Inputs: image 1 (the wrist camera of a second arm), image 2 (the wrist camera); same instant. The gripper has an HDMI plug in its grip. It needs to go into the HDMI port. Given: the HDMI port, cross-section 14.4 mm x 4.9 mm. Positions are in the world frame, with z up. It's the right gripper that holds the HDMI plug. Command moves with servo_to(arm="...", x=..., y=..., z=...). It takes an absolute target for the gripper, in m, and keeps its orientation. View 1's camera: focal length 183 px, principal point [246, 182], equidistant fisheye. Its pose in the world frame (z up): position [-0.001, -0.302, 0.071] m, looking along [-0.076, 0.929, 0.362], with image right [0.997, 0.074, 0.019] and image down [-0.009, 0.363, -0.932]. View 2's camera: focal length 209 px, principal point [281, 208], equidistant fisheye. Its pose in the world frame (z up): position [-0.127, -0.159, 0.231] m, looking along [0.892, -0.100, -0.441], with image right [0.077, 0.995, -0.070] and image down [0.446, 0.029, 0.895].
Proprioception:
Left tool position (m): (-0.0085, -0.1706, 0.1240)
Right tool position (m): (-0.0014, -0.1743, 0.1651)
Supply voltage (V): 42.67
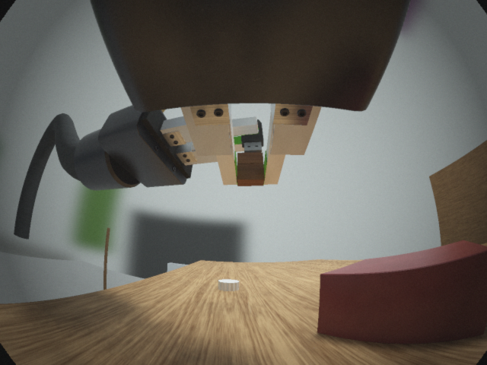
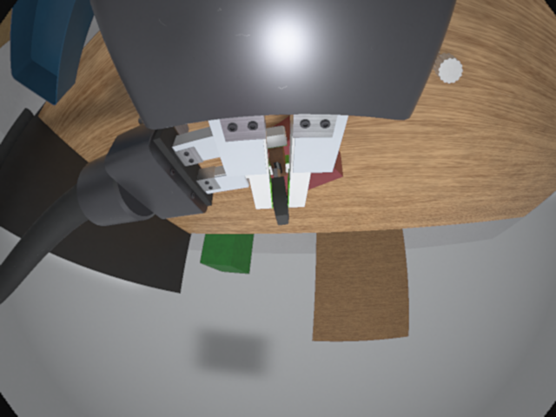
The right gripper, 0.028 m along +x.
servo_to(arm="right", x=0.0266, y=-0.1743, z=0.1651)
